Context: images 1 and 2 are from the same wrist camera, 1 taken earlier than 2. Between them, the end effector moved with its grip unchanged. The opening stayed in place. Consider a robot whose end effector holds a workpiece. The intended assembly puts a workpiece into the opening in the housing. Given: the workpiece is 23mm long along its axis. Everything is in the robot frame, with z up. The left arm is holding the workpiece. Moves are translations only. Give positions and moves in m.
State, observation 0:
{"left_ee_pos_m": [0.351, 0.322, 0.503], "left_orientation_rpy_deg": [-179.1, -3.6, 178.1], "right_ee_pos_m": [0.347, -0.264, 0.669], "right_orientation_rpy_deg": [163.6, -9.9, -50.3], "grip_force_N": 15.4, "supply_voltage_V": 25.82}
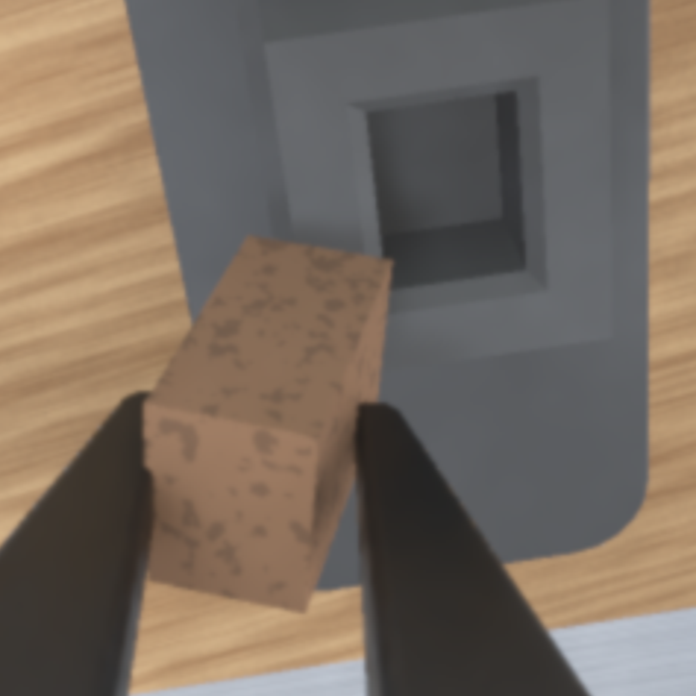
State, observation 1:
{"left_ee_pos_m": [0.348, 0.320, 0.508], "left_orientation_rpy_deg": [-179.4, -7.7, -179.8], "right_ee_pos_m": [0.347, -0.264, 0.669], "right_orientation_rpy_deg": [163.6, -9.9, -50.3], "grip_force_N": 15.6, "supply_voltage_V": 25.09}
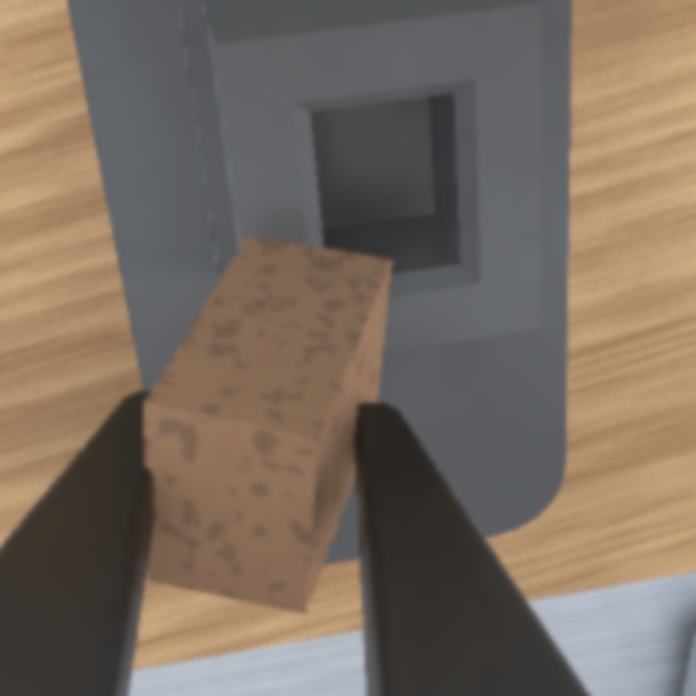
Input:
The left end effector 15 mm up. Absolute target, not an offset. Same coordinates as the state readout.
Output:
[0.348, 0.320, 0.523]
